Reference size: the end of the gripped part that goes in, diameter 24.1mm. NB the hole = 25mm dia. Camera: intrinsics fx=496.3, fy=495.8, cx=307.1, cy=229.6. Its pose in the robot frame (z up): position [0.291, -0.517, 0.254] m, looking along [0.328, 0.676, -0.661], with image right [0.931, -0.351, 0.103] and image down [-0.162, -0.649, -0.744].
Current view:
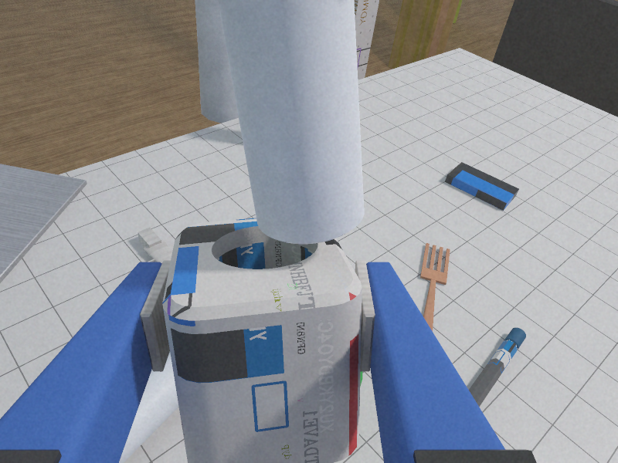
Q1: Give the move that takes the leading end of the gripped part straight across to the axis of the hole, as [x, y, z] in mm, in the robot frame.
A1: [-9.4, 5.7, -2.1]
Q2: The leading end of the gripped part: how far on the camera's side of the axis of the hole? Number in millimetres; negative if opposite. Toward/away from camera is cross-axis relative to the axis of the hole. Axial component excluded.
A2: 2.9
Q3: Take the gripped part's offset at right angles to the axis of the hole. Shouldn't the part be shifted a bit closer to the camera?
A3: No
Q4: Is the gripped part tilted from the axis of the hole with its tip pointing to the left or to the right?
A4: right
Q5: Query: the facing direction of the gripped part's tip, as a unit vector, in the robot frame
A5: [0.12, -0.24, -0.96]
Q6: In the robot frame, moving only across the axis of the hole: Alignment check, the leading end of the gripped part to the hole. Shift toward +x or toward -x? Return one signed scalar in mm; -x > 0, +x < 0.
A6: 9.4
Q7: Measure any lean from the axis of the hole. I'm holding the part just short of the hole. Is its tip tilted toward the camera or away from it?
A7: Away from the camera.
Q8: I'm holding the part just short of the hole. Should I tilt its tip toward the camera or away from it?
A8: Toward the camera.
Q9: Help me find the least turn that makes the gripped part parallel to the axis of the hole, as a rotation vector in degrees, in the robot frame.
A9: [-6, 7, -2]
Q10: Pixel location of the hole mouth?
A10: (265, 245)
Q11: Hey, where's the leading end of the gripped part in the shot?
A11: (310, 218)
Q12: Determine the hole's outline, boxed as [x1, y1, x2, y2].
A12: [211, 225, 317, 269]
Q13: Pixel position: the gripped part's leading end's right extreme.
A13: (358, 212)
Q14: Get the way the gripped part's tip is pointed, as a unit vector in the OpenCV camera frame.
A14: [0.10, 0.85, 0.51]
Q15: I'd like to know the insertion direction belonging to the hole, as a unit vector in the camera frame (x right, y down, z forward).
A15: [0.03, 0.92, 0.38]
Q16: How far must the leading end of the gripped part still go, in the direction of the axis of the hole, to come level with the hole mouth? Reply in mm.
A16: 7.5 mm
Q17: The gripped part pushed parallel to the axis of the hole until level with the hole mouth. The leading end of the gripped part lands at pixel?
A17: (311, 248)
